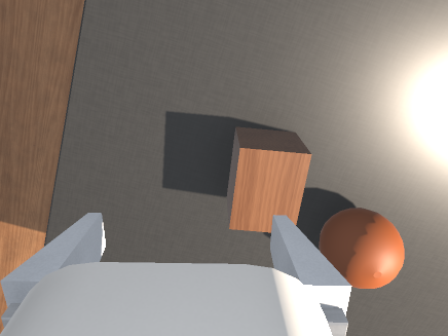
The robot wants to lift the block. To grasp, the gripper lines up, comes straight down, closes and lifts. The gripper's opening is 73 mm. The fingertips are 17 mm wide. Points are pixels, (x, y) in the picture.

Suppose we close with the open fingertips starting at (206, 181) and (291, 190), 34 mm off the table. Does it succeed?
No.
